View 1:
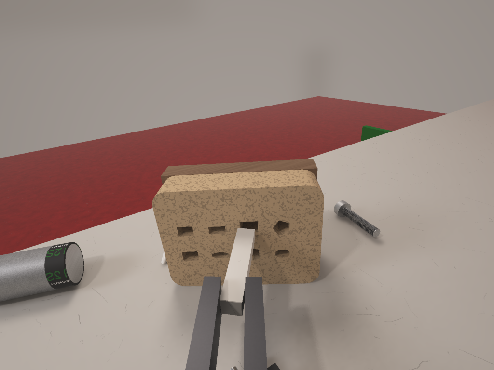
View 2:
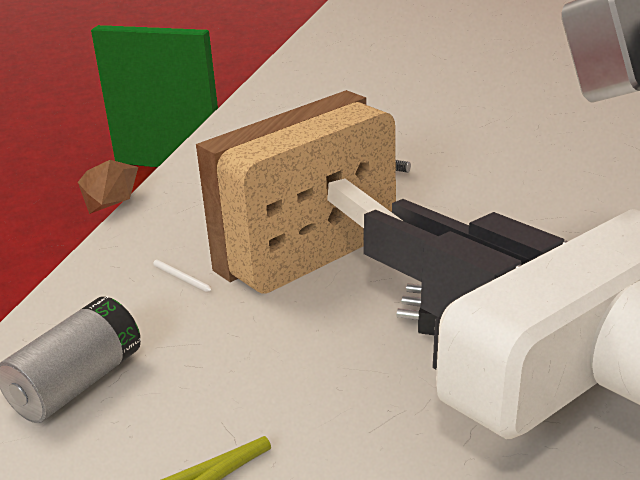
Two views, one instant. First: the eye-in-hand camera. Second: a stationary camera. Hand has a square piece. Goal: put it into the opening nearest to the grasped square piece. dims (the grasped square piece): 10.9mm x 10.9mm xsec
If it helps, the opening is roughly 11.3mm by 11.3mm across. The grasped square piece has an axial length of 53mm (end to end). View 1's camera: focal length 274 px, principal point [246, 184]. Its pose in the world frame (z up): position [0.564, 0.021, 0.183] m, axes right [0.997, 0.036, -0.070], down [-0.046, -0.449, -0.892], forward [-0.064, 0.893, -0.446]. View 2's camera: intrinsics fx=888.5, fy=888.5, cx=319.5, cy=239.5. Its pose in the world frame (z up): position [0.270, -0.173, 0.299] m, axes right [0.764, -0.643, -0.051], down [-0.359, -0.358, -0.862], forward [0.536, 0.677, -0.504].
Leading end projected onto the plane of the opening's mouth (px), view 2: [332, 187]
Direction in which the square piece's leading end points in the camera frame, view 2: [-0.56, -0.47, 0.69]
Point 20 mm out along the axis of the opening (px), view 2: [359, 194]
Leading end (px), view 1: [246, 234]
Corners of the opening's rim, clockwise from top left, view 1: [240, 222], [257, 221], [258, 235], [241, 236]
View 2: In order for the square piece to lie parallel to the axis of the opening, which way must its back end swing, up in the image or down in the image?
Up
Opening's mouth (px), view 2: [334, 182]
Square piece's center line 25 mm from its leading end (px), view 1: [240, 264]
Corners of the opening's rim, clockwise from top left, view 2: [326, 176], [342, 170], [342, 188], [327, 195]
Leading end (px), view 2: [335, 189]
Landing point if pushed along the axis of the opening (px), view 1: [246, 231]
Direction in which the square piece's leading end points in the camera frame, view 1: [0.14, -0.53, 0.84]
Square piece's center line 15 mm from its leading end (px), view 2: [351, 200]
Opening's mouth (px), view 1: [249, 229]
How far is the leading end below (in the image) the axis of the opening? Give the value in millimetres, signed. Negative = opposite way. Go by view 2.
2.9
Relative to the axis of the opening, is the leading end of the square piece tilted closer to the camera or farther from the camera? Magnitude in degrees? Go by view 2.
2° farther
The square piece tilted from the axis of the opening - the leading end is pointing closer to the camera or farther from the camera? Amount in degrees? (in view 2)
2° farther
